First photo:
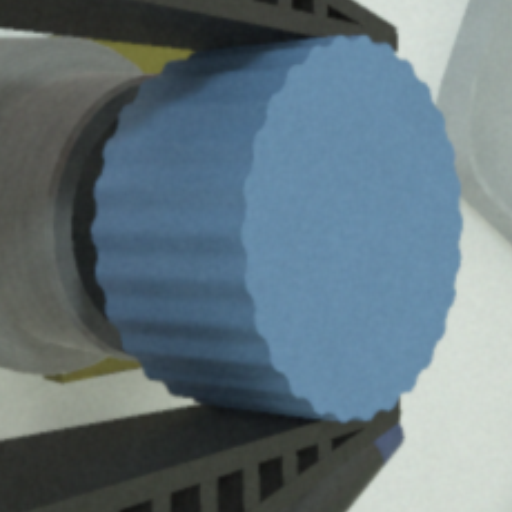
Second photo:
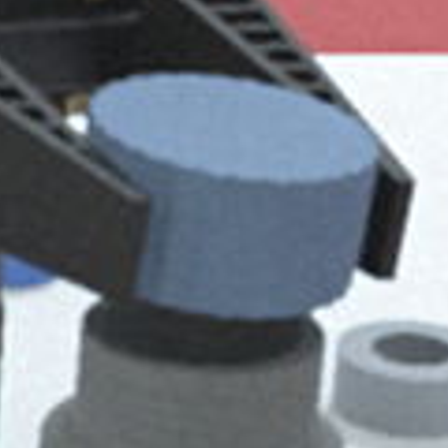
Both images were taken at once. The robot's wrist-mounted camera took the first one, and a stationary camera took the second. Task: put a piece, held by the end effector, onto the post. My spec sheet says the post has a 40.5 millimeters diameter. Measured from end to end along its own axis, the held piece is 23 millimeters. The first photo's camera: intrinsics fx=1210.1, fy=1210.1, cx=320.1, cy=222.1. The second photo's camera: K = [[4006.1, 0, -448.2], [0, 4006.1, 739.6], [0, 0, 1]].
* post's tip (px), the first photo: [164, 219]
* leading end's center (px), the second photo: [208, 260]
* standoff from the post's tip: 11.5 mm
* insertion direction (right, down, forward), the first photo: [-0.78, -0.09, 0.62]
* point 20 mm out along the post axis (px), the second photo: [214, 211]
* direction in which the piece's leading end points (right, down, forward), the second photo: [-0.10, 0.87, 0.49]
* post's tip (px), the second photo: [203, 325]

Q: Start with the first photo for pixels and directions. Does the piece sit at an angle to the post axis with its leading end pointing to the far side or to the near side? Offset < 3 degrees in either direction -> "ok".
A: ok
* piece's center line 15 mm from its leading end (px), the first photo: [313, 227]
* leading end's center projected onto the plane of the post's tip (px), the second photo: [202, 325]
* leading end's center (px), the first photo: [223, 227]
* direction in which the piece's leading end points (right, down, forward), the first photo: [-0.80, -0.01, 0.60]
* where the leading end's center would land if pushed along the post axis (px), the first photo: [163, 219]
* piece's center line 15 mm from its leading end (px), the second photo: [224, 174]

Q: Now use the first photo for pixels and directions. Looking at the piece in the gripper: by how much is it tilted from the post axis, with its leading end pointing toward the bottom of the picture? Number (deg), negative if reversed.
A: 5

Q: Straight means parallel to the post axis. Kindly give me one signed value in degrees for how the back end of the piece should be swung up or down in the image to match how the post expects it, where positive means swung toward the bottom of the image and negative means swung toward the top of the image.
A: +5°
